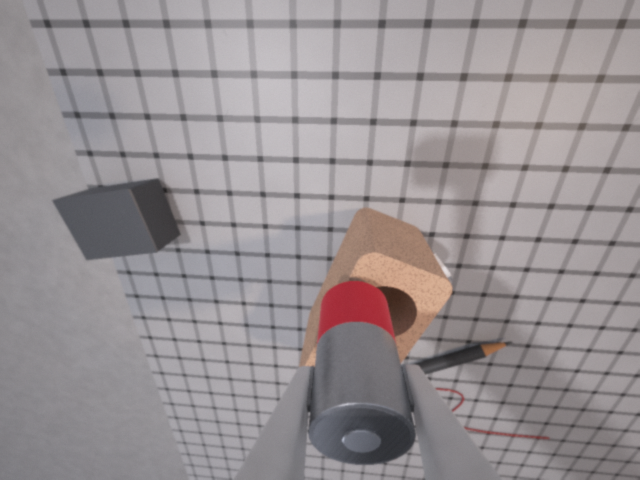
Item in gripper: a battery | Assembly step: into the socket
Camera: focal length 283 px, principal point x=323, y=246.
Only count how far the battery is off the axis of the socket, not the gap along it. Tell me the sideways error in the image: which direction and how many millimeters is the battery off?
Left, 14.5 mm
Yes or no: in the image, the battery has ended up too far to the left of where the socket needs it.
Yes
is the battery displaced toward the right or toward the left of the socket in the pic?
toward the left
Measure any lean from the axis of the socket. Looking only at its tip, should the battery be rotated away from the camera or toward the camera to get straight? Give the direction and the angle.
Away from the camera, 2°
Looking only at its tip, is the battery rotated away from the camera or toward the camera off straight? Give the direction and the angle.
Toward the camera, 2°
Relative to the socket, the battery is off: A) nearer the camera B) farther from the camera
A
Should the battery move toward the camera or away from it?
away
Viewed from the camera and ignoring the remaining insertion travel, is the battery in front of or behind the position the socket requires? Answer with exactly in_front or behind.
in_front
